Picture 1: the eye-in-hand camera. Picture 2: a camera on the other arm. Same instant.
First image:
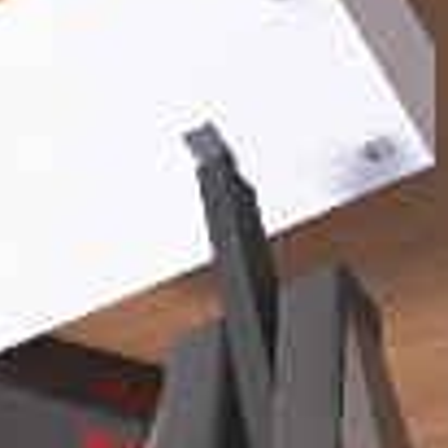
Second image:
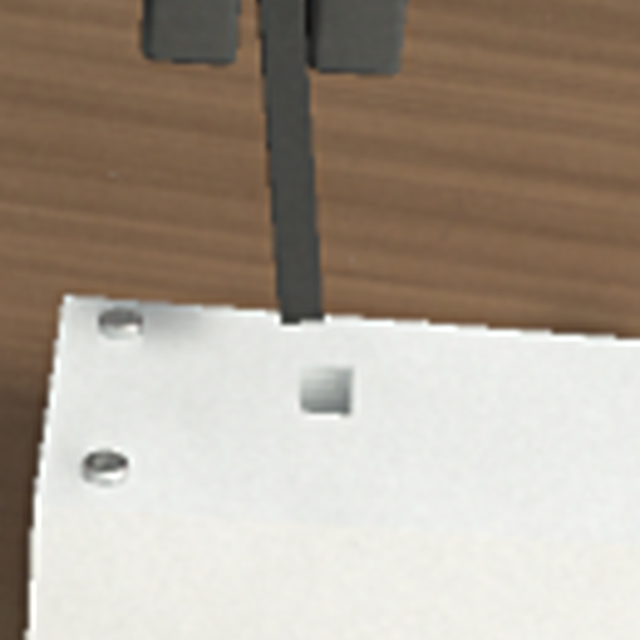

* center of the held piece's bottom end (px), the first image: (225, 178)
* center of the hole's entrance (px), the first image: (213, 154)
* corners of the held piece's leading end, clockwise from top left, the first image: (195, 168), (220, 152), (255, 188), (229, 203)
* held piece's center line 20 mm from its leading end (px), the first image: (252, 301)
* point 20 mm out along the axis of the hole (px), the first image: (189, 247)
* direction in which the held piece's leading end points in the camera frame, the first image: [-0.17, -0.62, 0.77]
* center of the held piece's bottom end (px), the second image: (300, 314)
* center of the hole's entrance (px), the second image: (325, 388)
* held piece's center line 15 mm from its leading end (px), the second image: (289, 147)
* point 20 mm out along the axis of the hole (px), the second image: (347, 192)
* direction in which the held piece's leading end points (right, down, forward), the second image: [0.04, 0.97, 0.25]
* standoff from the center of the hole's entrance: 7.5 mm
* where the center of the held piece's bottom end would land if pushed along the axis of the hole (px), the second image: (293, 386)
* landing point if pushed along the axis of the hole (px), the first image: (233, 145)

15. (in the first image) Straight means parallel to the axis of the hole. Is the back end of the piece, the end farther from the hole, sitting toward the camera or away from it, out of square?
Away from it

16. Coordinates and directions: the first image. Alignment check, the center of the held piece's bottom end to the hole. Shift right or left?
left

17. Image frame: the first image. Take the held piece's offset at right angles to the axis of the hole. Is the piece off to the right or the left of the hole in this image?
The right

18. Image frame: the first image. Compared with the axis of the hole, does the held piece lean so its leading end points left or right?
left

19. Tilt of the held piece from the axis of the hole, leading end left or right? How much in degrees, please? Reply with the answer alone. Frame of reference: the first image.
17.6 degrees left

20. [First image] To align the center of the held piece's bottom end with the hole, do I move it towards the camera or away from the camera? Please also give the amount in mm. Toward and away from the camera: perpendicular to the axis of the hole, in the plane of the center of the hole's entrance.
2.0 mm away

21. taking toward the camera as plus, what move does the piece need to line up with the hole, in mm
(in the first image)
-2.0 mm

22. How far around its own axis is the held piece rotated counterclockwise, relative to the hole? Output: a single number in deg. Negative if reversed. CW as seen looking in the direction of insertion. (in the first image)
+2.6
